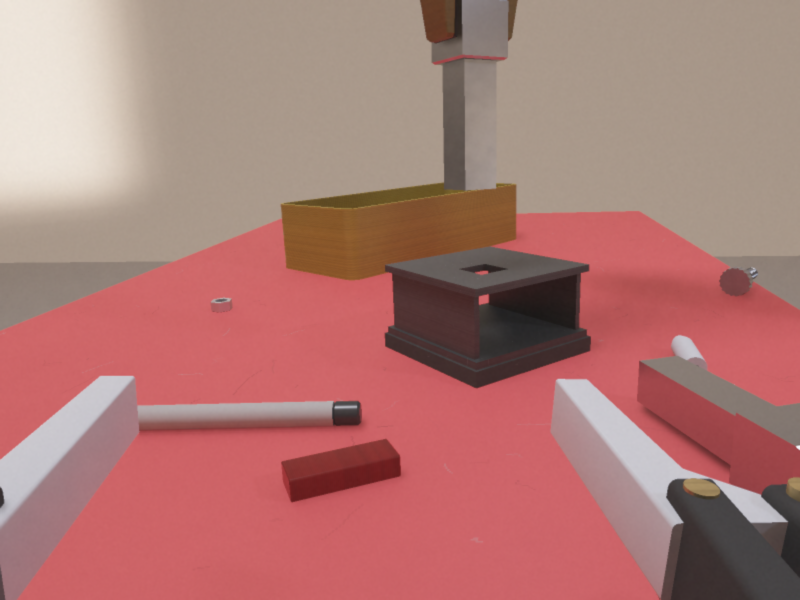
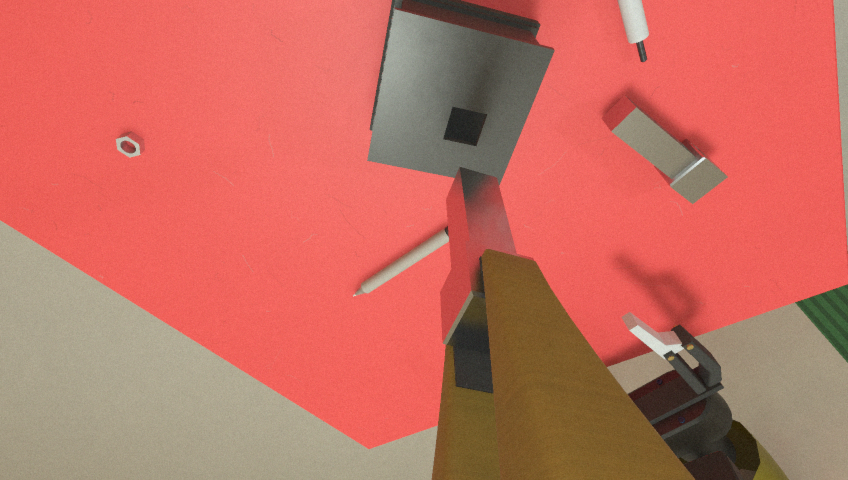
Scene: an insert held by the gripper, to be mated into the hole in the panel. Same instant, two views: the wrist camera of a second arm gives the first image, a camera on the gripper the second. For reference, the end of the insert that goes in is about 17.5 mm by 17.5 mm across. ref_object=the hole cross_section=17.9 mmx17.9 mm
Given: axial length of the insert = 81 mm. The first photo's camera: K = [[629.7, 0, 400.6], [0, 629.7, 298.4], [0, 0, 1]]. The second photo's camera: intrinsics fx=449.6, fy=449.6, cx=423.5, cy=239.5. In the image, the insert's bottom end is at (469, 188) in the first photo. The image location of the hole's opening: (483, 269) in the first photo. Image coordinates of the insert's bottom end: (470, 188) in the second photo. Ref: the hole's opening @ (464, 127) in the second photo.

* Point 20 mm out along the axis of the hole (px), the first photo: (483, 229)
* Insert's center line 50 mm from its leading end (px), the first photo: (469, 77)
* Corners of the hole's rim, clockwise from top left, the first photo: (458, 269), (484, 263), (509, 269), (481, 274)
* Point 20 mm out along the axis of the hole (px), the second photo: (468, 146)
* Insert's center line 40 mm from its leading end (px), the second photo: (480, 244)
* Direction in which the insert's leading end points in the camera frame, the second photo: [0.00, -0.61, 0.79]
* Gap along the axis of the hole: 40 mm
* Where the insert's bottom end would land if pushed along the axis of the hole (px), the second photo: (463, 145)
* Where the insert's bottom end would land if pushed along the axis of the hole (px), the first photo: (470, 272)
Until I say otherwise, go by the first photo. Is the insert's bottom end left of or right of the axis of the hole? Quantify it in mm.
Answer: Left, 6 mm
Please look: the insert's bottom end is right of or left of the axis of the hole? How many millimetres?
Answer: Left, 6 mm
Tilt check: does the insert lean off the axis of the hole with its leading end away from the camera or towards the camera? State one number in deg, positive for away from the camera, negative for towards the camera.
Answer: -2
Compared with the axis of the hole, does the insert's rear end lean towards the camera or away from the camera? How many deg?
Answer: Away, 2°
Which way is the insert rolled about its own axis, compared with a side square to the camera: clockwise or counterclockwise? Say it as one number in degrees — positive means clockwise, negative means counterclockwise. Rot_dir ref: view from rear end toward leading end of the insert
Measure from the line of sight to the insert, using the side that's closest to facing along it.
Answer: -36
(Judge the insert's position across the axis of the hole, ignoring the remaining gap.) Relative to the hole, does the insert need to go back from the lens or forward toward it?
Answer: Back from the lens, 8 mm.
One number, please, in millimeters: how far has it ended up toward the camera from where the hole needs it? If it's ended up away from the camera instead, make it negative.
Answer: +8 mm
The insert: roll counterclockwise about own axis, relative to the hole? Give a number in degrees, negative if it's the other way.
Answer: -5
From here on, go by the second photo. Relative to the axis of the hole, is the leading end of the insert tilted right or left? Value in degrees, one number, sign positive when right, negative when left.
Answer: 0
